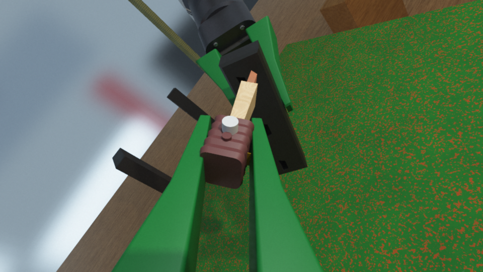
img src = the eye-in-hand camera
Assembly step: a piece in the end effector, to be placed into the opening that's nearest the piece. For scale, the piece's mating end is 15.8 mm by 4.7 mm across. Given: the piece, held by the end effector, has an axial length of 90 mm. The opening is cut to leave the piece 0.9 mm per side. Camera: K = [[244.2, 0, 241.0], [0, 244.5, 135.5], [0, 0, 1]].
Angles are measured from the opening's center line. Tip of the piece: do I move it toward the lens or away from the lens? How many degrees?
Away from the lens, 5.3°
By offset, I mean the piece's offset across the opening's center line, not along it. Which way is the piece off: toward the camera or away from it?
Toward the camera, 11.4 mm.
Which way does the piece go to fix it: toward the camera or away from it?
Away from the camera, 11.4 mm.
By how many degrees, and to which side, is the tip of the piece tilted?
11.3° to the right
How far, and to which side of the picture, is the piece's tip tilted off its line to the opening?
11.3° to the right
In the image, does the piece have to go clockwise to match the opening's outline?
No.
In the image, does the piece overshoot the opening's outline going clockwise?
Yes.
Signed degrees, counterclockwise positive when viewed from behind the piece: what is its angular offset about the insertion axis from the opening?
-28.8
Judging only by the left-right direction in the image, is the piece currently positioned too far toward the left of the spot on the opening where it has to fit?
No
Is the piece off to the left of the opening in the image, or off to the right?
It's off to the right.
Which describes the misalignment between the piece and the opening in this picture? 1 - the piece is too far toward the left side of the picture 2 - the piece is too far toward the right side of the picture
2
